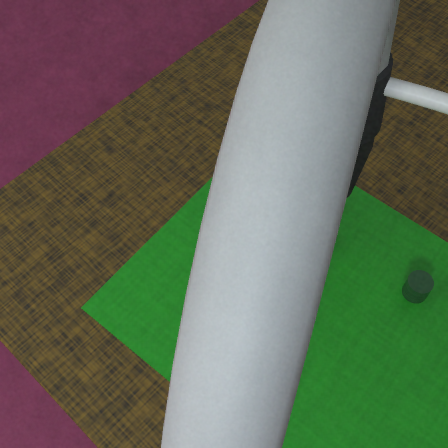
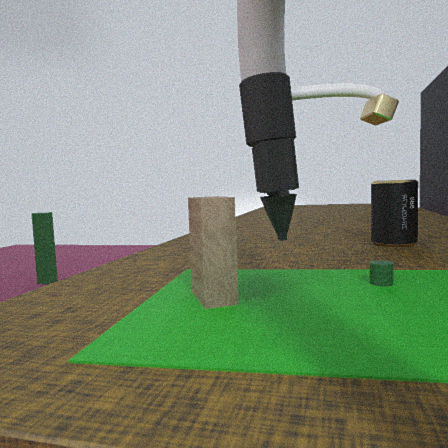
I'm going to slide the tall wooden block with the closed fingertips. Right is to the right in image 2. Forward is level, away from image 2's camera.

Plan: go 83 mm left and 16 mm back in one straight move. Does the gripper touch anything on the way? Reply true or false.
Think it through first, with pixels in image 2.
Path of the gripper's tip: [282, 239] to [209, 244]
Height above the table: 48 mm to 48 mm
After 50 mm, a finger hits the tall wooden block at [219, 200].
Answer: true
